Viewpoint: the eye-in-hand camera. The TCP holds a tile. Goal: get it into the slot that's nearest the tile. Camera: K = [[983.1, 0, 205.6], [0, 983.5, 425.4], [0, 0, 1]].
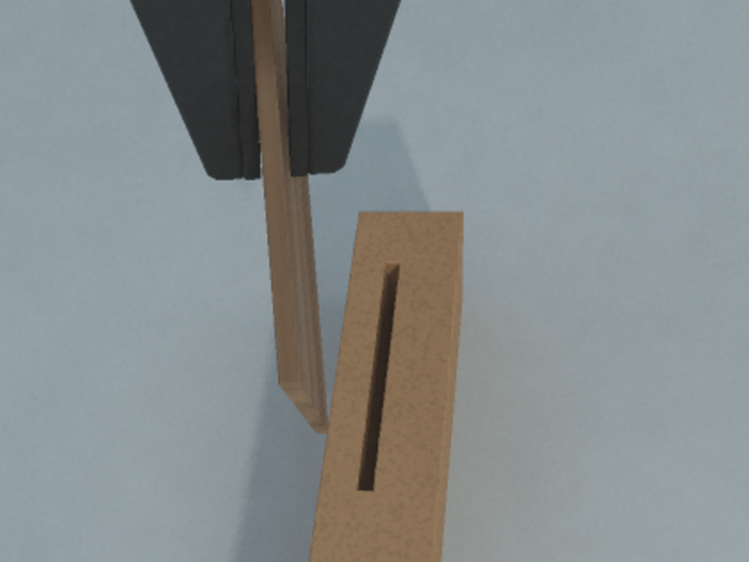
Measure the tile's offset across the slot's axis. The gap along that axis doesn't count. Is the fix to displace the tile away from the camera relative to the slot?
Yes
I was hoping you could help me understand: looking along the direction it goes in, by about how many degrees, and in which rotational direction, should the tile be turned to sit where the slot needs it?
10° clockwise
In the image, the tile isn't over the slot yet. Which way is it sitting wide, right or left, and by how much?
Left, 11.0 mm
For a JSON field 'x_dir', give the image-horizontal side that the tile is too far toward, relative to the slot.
left
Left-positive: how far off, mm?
11.0 mm
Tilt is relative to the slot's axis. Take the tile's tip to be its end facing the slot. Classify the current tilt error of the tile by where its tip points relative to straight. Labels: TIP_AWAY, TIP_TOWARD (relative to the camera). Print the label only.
TIP_AWAY
